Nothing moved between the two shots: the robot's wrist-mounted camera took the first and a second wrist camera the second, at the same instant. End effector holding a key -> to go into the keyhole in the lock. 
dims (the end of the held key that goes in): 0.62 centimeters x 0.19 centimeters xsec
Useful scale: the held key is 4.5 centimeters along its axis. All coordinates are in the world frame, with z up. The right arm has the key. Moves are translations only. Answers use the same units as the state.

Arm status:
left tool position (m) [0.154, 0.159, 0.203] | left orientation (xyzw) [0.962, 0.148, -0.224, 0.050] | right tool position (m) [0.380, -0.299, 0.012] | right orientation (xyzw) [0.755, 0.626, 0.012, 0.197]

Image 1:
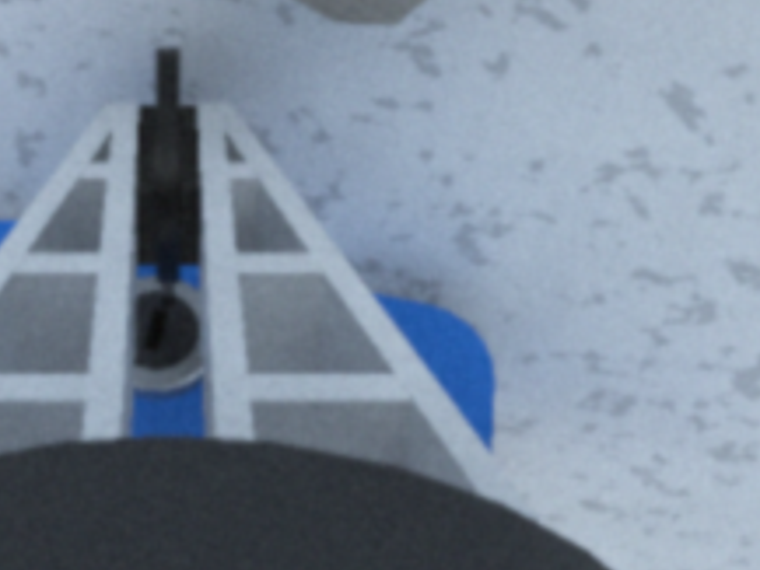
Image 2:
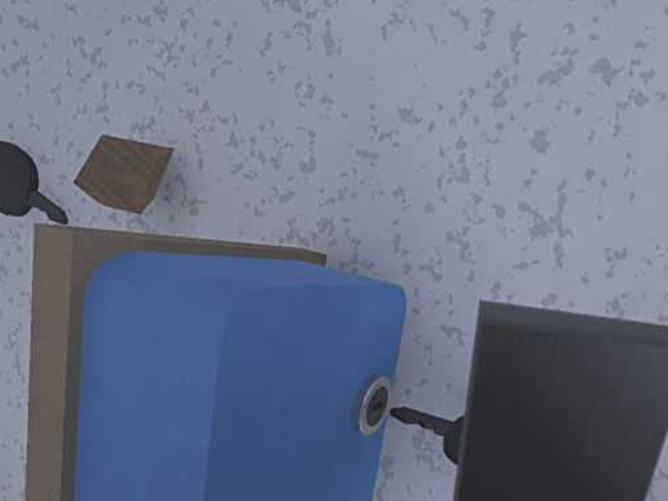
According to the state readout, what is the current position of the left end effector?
[0.154, 0.159, 0.203]
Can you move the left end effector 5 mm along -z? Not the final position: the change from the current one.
[0.000, 0.000, -0.005]
